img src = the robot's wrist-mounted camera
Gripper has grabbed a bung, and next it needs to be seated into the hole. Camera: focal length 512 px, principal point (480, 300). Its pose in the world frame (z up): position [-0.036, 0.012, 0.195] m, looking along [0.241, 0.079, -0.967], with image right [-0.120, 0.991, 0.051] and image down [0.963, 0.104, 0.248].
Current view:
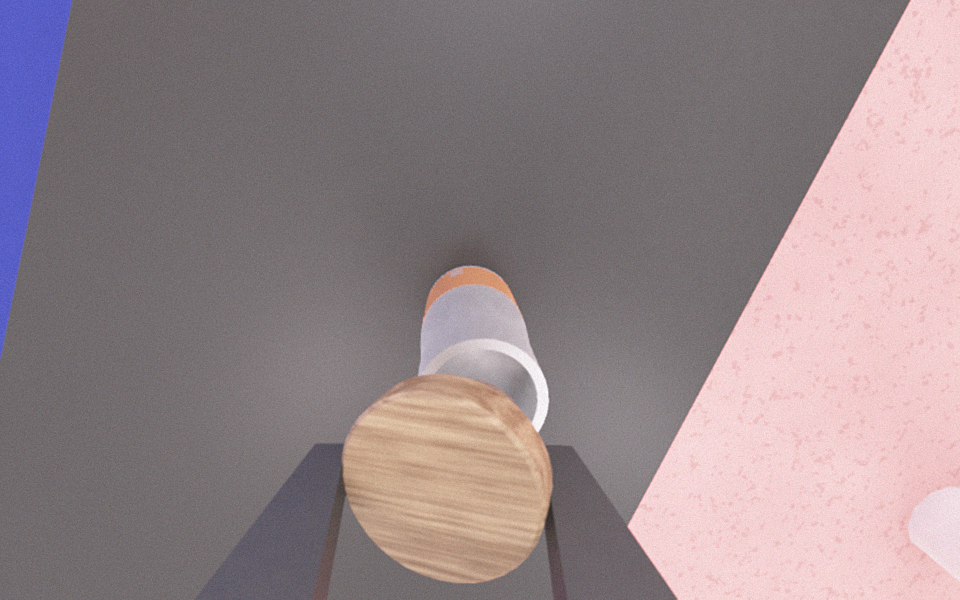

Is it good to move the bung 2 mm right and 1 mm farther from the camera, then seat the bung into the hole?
No. Tilt the bung's rear end 19.2 degrees right, pivoting on its leading end. Then make that move, and push it straight in.
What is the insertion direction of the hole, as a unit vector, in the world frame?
[0.00, 0.00, -1.00]
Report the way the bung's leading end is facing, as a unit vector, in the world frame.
[-0.05, 0.32, -0.94]
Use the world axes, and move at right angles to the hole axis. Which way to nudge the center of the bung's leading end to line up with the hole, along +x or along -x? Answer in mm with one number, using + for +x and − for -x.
0
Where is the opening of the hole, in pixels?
(481, 402)
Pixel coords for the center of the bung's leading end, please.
(476, 427)
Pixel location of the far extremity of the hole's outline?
(487, 452)
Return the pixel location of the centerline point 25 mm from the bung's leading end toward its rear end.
(442, 482)
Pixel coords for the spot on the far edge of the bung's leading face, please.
(480, 472)
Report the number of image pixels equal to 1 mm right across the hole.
3.4
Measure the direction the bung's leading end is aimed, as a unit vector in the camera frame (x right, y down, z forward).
[0.28, -0.25, 0.93]
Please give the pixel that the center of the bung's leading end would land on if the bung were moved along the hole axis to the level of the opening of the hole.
(473, 401)
